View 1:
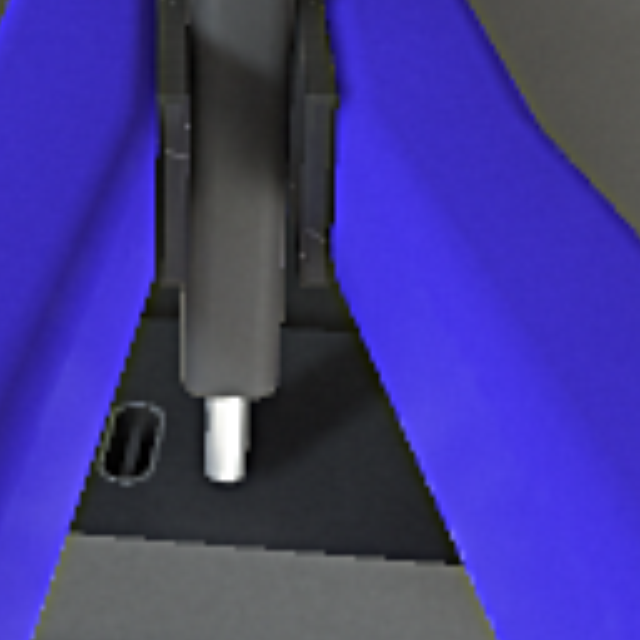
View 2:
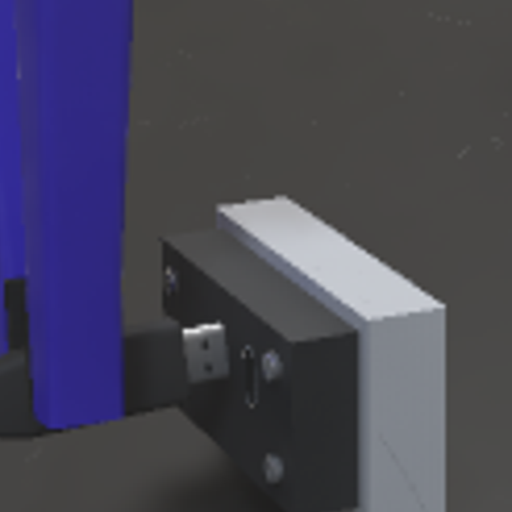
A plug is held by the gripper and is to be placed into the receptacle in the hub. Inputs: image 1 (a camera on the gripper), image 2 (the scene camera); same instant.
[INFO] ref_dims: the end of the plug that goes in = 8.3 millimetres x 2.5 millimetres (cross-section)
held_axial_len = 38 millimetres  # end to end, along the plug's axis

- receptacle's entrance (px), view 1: (132, 441)
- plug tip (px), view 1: (224, 450)
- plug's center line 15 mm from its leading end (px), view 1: (232, 238)
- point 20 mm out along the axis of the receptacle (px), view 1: (133, 168)
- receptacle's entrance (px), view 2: (250, 377)
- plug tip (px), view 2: (225, 349)
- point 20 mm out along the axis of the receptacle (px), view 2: (120, 399)
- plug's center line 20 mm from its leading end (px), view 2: (96, 378)
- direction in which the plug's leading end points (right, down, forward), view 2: [0.95, -0.18, 0.26]
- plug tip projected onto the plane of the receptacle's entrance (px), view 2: (233, 348)
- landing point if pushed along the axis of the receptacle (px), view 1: (223, 467)
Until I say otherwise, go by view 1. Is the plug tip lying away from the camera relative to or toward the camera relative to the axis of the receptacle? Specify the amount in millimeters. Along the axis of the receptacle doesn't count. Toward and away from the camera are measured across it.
2.8 mm toward
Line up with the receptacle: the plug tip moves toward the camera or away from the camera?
away
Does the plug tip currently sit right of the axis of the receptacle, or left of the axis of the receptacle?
right
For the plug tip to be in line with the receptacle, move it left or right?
left
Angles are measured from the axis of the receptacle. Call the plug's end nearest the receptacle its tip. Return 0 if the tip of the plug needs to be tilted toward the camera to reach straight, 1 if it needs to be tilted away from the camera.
1
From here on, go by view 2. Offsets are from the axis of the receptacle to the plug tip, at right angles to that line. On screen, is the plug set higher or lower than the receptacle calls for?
higher
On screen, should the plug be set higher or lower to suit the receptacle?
lower
